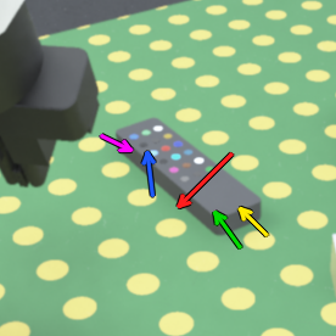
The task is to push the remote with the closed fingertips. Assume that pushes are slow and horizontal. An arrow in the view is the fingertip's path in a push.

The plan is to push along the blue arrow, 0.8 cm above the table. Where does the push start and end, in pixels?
From (152, 195) to (147, 153)

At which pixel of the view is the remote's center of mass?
(184, 172)

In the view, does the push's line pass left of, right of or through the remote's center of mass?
Left of it

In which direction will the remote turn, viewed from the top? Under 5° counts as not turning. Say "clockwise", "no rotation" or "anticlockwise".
clockwise
